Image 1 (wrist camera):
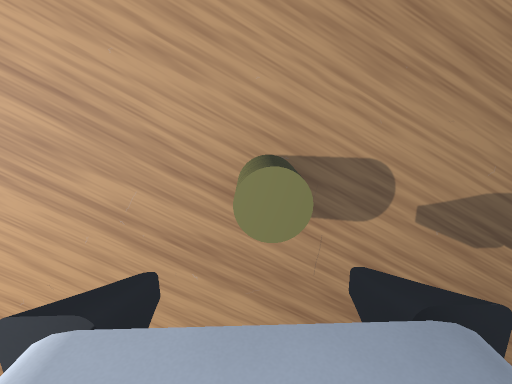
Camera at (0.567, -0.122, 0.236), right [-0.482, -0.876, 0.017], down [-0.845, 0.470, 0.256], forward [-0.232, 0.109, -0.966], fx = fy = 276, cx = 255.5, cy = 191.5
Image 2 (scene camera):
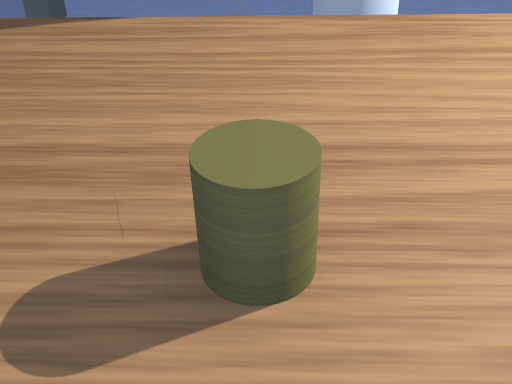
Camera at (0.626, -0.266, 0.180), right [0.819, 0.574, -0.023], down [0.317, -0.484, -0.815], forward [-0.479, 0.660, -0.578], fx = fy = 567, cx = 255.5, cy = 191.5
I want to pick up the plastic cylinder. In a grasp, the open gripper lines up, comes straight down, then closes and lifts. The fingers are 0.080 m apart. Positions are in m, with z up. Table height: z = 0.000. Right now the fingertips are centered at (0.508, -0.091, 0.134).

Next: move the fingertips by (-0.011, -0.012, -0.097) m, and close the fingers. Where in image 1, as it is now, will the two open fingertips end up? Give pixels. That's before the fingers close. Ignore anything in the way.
(221, 215) and (325, 212)

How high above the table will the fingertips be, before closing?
0.037 m

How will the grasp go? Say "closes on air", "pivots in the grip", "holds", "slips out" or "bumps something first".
holds

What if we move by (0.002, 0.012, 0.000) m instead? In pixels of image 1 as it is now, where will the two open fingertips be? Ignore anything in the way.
(134, 294) and (322, 289)

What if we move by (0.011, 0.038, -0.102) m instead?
(152, 219) and (254, 217)

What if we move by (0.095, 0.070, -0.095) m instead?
(41, 145) and (156, 143)

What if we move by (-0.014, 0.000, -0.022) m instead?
(188, 281) and (345, 277)

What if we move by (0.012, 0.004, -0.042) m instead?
(166, 227) and (309, 224)

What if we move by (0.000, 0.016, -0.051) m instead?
(165, 247) and (297, 244)

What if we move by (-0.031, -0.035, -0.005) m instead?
(265, 297) and (442, 293)
